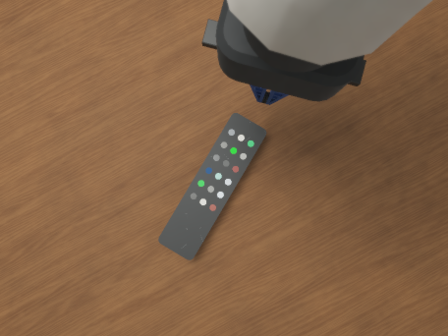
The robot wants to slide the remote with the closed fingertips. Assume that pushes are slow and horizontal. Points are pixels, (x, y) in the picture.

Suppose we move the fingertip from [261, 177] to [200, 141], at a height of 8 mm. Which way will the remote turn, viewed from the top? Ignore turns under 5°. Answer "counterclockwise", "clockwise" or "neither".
counterclockwise
